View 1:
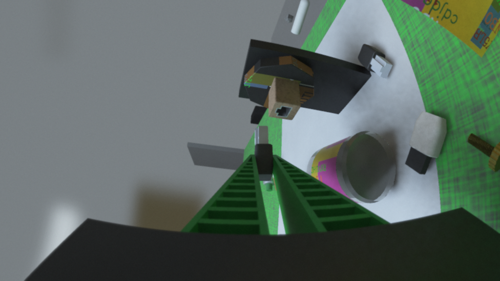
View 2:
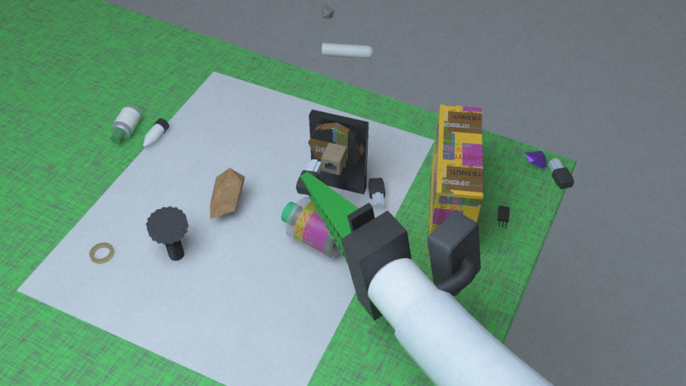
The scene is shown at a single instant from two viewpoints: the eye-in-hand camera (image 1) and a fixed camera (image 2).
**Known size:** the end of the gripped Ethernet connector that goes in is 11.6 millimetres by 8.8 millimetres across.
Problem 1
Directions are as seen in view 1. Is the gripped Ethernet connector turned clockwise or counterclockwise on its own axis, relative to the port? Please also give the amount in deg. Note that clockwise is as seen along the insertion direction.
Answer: counterclockwise, 9°

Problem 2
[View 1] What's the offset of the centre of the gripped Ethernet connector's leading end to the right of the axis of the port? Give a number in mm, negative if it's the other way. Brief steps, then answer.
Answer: Tip at (262, 129), port at (284, 111)
Gap along the axis ≈ 11.2 mm
Pushed straight in, it lands at (263, 116)
Its miss has a component of 21.3 px left
Scale that way ≈ 1.36 px/mm
Offset = 21.3 / 1.36 = 15.7 mm
=> -15.7

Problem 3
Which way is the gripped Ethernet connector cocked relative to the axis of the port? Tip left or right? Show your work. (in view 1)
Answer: Tip at (262, 129)
30 mm back along its center line: (263, 169)
If it were straight, that would be at (261, 168)
The difference has a component of 2.2 px right
At about 1.5 px/mm, that's 2.2 / 1.5 = 1.5 mm
Its rear end leans asin(1.5 / 30) = 3° that way, so its tip points left
=> left

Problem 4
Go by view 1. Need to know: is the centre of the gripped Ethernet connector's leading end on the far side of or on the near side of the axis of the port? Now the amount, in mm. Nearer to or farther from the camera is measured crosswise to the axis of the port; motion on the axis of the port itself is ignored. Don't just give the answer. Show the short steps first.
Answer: View 1: tip at (262, 129), port at (284, 111)
View 2: tip at (316, 163), port at (330, 166)
Let g be the gap along the axis, d the offset away from view 1's camera, and s the offset to the right in view 1
s ≈ -15.6 mm
In view 1 it looks 12.5 mm out along the axis: 0.82 g + 0.57 d + 0.03 s = 12.5
In view 2 it looks -14.0 mm across the axis (right is positive): -0.85 d + 0.53 s = -14.0
Solving: g = 11.1 mm, d = 6.7 mm
=> far side, 6.7 mm

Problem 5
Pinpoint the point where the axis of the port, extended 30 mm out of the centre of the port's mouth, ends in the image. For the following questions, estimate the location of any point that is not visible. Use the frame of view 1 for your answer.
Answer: (285, 149)

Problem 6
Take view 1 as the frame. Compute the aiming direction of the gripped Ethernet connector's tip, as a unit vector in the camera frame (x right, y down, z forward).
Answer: [0.00, -0.89, 0.45]

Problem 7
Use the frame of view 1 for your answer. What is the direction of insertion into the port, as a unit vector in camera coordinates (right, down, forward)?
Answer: [0.05, -0.89, 0.46]

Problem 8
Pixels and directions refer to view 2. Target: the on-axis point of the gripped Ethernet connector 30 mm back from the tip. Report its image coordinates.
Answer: (305, 186)

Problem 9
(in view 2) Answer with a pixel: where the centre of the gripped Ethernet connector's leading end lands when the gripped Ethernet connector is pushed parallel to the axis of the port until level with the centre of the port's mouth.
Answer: (320, 155)

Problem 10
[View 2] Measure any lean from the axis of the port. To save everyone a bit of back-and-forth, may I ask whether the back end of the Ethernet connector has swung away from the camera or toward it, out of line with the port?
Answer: Away

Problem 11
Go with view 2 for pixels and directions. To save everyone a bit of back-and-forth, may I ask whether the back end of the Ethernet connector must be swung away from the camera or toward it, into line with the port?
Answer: Toward
